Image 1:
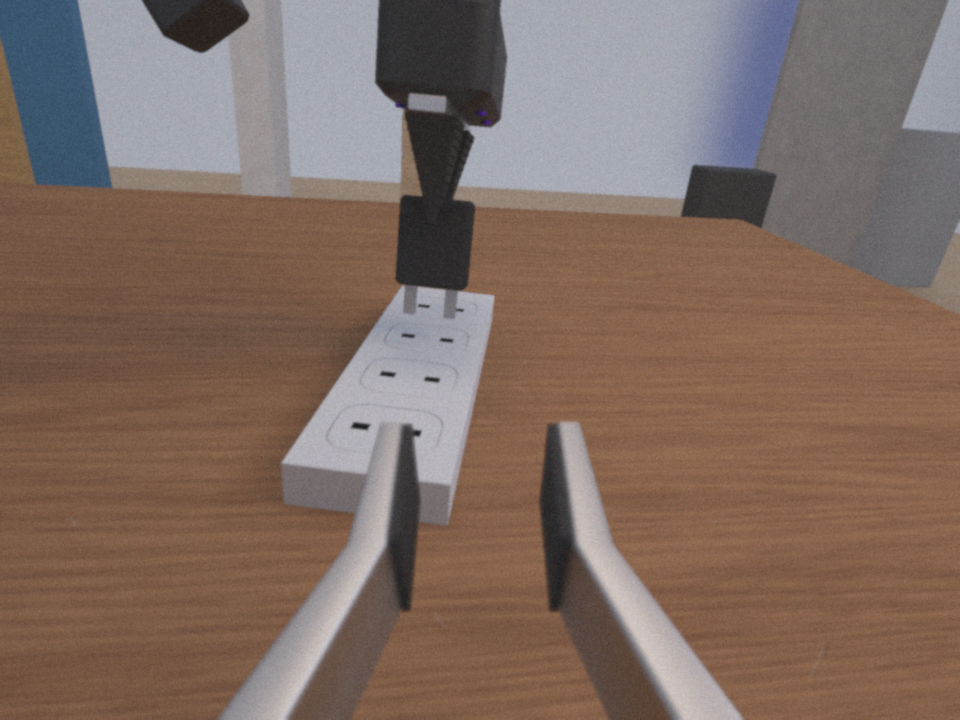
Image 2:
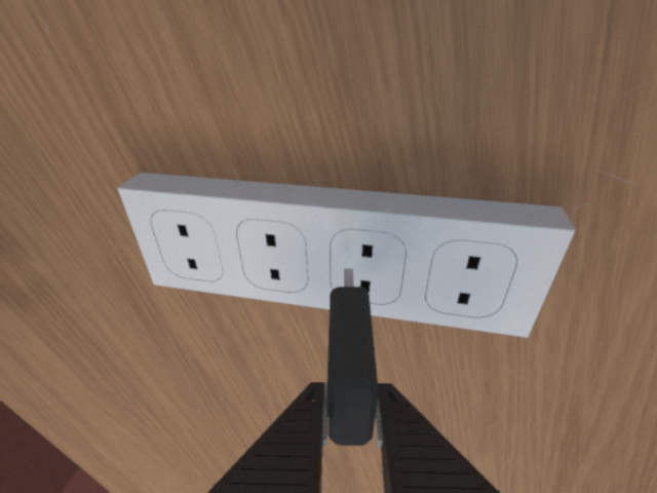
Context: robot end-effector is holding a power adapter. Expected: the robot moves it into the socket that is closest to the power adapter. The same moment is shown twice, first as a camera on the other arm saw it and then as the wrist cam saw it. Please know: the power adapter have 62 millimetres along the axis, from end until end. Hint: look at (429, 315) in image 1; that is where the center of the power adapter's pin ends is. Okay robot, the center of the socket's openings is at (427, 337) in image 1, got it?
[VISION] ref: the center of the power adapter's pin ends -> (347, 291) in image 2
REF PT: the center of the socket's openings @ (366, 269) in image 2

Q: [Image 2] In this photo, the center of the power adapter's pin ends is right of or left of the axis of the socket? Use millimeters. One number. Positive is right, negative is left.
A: -6.1

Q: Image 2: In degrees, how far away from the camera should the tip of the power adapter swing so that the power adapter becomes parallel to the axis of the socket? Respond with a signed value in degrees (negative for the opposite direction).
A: -1.4

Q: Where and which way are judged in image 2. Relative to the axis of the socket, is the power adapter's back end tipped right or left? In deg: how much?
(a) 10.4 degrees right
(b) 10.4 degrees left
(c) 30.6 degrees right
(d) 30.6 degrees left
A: a

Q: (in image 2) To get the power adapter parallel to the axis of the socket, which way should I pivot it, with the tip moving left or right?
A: right

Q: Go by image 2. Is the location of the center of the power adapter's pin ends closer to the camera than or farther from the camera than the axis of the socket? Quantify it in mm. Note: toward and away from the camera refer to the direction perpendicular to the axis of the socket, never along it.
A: farther, 2.3 mm

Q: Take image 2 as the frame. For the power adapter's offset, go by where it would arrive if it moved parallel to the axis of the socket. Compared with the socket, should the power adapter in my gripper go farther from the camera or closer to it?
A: It should go closer to the camera.

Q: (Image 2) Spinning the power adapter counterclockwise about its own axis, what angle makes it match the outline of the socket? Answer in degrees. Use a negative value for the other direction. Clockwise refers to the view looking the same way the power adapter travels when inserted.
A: 0.0

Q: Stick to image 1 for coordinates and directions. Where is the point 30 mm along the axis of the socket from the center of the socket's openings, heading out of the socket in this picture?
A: (429, 287)

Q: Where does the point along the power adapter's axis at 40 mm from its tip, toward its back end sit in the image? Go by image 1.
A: (435, 241)

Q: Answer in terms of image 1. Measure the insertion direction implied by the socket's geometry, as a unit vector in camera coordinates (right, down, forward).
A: [-0.08, 0.90, 0.44]

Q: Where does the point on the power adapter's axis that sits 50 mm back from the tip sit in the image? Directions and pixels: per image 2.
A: (350, 387)

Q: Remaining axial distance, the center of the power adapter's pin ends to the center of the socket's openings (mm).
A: 16.2 mm

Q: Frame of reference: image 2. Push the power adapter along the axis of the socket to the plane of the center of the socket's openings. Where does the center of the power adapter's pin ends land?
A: (353, 270)

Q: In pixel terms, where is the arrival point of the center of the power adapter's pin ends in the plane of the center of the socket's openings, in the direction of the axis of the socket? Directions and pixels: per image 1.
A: (427, 342)
